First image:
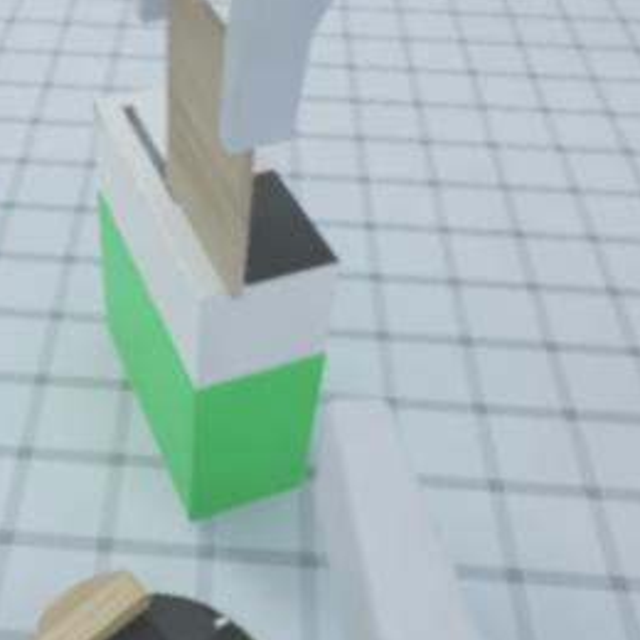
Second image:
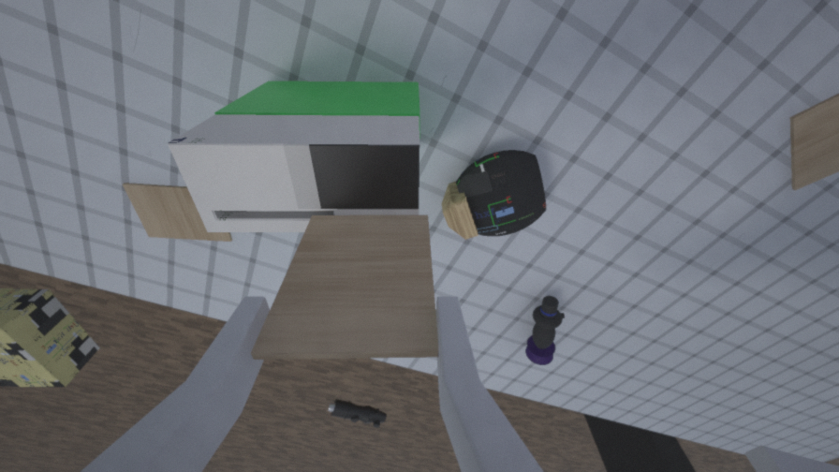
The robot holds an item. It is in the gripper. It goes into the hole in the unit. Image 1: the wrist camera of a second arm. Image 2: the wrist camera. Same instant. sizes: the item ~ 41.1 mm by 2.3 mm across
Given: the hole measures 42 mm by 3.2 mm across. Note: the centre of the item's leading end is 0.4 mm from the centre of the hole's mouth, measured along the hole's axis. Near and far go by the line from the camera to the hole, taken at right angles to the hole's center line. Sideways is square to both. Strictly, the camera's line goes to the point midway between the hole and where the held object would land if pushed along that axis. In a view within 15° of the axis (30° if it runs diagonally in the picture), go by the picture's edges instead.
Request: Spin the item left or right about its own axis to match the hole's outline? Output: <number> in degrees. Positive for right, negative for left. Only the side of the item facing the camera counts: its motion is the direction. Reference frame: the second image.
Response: 0

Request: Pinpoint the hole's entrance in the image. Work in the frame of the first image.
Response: (152, 150)

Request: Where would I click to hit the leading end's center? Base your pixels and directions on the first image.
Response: (201, 236)

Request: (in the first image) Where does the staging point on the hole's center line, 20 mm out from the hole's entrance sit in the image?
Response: (152, 82)

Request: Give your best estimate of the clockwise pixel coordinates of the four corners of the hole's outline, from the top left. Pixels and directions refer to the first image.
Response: (121, 106), (132, 103), (188, 200), (176, 203)

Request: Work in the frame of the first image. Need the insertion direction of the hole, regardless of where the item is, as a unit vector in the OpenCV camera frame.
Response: [-0.01, 0.73, 0.69]

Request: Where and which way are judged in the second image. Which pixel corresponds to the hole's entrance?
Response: (274, 215)

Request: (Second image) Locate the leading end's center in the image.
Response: (370, 217)

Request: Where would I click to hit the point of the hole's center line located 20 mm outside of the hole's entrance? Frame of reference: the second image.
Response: (252, 250)

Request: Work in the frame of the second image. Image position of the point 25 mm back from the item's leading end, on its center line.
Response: (362, 262)

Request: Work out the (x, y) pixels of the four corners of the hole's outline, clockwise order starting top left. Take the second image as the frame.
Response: (213, 211), (333, 211), (334, 219), (216, 219)

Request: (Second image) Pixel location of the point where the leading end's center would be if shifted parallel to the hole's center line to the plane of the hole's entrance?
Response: (370, 216)

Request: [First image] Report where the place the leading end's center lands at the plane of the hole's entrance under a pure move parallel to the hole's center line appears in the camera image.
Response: (201, 237)

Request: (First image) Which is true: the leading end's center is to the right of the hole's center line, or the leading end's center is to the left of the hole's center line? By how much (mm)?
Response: 11.8 mm right

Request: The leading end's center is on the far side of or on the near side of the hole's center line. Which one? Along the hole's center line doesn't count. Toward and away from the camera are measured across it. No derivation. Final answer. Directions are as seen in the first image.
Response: Near side

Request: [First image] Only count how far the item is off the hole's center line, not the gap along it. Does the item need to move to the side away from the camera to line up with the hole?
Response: Yes
